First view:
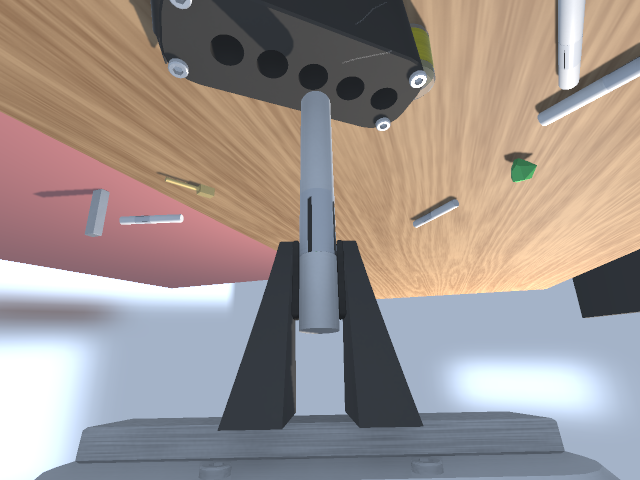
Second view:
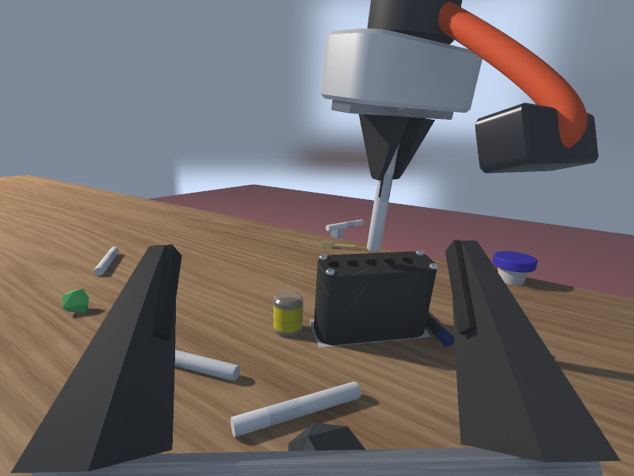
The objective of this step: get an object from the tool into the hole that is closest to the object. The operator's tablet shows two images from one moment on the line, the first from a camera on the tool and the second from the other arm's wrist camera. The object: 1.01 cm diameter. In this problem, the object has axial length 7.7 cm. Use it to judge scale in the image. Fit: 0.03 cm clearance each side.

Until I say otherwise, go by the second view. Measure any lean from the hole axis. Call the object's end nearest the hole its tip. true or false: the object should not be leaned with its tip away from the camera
false
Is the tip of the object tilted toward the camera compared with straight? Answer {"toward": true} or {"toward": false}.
{"toward": true}
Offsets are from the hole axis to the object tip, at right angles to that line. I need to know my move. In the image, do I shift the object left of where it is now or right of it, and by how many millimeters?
Right of it, 1 mm
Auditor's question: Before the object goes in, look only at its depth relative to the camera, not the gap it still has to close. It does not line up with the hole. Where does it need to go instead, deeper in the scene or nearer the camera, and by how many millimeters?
Nearer the camera, 1 mm
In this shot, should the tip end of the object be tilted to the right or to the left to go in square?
It should be tilted to the right.
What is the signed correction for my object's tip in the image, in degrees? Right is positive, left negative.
2°
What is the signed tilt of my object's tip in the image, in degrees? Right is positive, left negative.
-2°
